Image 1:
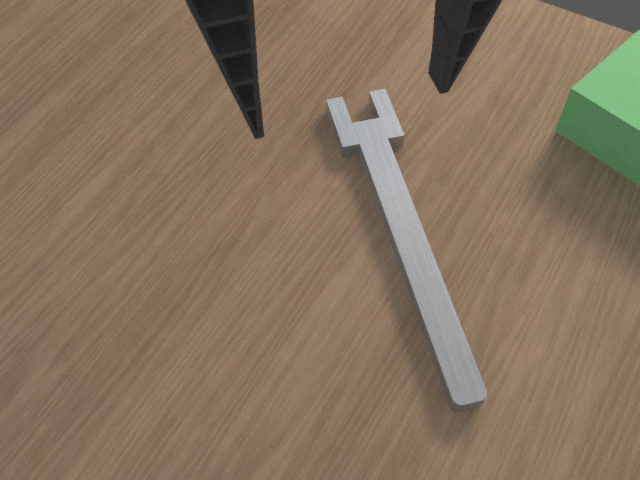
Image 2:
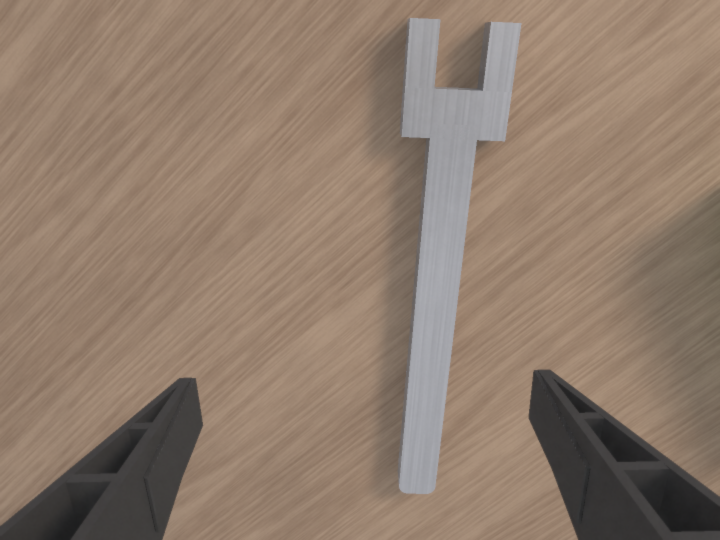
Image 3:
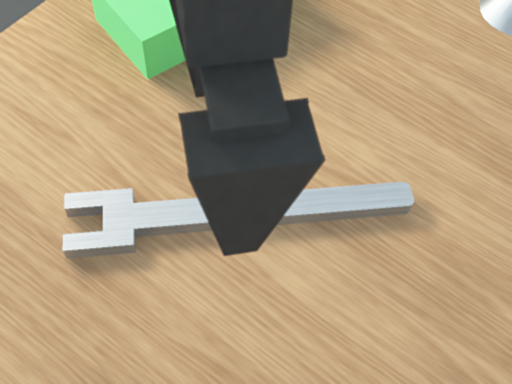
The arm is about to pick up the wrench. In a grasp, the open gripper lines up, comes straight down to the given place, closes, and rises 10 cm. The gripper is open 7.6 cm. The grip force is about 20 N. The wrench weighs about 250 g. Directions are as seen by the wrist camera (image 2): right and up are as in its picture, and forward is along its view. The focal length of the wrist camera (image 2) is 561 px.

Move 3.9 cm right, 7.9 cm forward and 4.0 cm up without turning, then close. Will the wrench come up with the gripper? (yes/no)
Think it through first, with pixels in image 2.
Open fingertips: (366, 243) and (571, 239)
Their height above the table: 0.4 cm
Way in: clear.
The fingers overlap it by 0.5 cm from their tips.
Width at the pads: 1.7 cm
Once gripped, the pads press on it head-on.
Weight: about 250 g
Center of mass: (437, 270), 1.1 cm horizontally from the middle of where it's gripped
The pads can hold that.
Answer: yes

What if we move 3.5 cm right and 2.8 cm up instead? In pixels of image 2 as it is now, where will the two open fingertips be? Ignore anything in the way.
(354, 278) and (685, 270)

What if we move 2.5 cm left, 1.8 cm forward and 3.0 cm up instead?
(125, 269) and (414, 262)

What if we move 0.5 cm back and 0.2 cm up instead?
(193, 399) and (537, 391)
